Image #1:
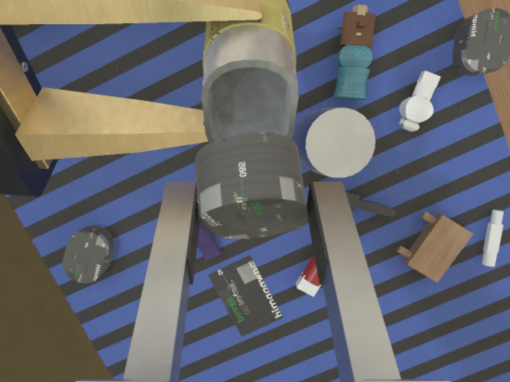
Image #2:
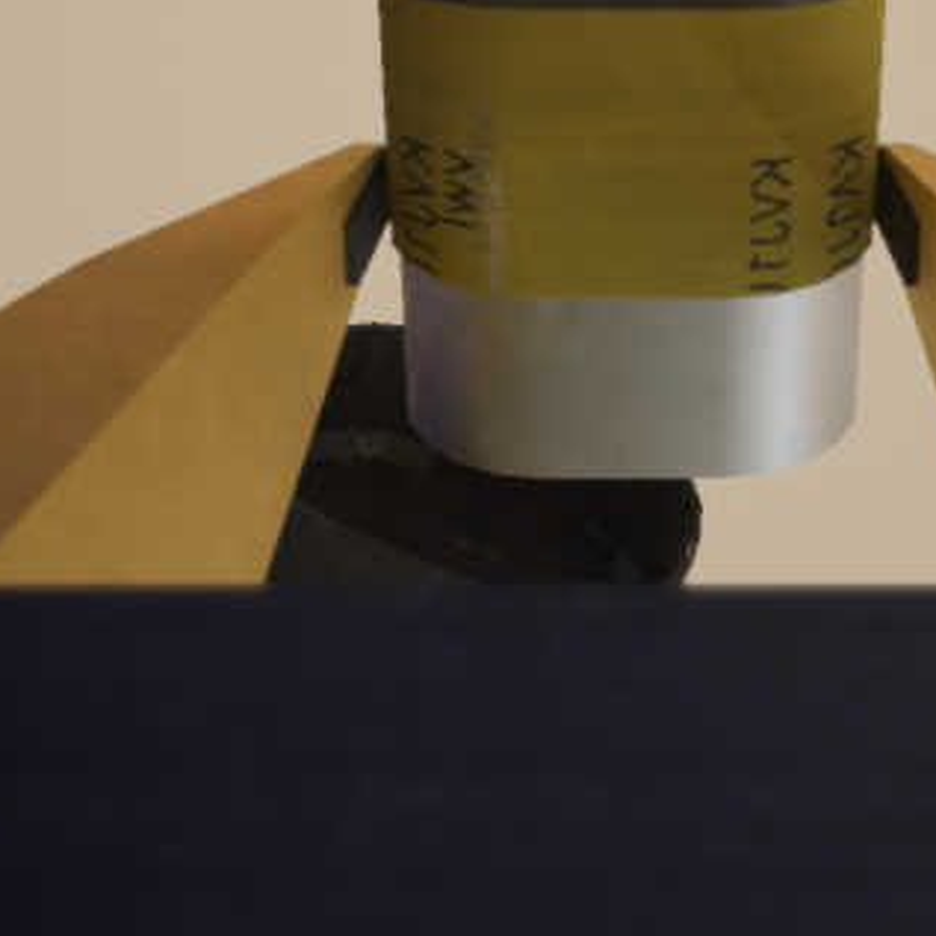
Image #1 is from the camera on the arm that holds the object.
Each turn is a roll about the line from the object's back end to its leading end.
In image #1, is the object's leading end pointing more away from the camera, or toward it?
Away
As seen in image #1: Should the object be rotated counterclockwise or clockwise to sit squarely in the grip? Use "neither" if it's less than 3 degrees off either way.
Clockwise
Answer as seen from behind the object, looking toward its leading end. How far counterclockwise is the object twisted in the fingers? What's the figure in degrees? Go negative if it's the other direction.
11
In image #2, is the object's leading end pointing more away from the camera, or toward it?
Toward
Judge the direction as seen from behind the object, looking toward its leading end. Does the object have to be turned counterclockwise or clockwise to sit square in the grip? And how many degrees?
Clockwise, 11 degrees
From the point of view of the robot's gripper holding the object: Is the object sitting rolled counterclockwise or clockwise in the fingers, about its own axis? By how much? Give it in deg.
Counterclockwise, 11 degrees
